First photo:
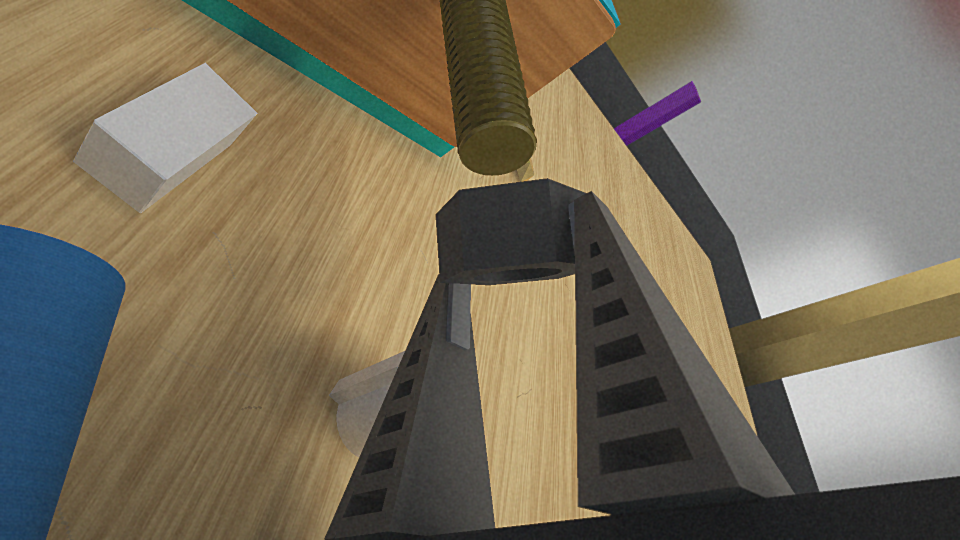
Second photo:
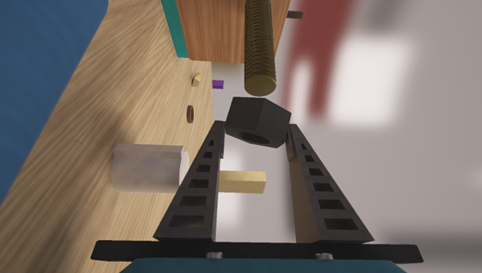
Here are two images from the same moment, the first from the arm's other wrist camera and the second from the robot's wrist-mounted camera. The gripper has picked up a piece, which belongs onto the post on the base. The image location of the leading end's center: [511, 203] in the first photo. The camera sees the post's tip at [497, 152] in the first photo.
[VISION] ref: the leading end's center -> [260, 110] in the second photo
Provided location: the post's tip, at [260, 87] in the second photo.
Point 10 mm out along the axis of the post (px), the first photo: [503, 184]
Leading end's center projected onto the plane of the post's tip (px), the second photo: [259, 89]
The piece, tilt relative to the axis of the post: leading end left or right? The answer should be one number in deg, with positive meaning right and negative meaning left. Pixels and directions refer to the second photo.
16
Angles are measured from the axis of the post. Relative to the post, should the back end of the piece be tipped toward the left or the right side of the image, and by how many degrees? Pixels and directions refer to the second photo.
Toward the right side, 16 degrees
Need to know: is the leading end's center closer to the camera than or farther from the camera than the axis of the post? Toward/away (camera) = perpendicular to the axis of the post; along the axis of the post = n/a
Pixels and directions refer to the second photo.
Farther
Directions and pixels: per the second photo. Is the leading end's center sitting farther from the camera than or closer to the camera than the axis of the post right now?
Farther
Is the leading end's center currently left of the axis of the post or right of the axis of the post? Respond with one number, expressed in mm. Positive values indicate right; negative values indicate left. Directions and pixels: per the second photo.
0
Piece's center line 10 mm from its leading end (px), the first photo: [514, 245]
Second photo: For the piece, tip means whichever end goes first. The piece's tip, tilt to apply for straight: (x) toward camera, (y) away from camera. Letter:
y
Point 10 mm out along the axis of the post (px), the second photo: [260, 101]
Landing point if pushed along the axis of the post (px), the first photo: [502, 155]
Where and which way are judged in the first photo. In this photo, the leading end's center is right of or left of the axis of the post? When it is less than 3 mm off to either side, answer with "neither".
neither
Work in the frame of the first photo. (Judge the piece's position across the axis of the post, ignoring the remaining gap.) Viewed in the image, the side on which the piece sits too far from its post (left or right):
Right
